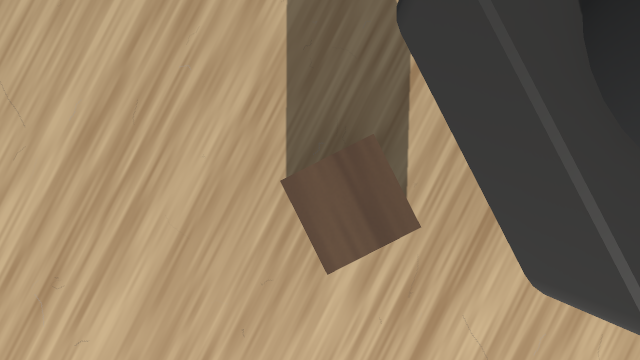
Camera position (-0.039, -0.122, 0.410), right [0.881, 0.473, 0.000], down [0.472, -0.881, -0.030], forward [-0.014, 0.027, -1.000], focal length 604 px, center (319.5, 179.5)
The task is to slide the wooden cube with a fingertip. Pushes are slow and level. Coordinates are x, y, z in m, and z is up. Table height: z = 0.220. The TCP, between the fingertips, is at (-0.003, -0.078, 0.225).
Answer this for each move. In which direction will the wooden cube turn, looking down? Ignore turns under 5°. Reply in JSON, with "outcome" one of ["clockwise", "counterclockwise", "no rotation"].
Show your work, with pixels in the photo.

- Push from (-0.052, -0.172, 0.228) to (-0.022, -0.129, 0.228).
Center of mass: (348, 203)
Path: (202, 324) to (358, 245)
Looking along the push, its line passes 0.013 m right of the center of mass.
Pushing on the right turns it counterclockwise.
Answer: {"outcome": "counterclockwise"}
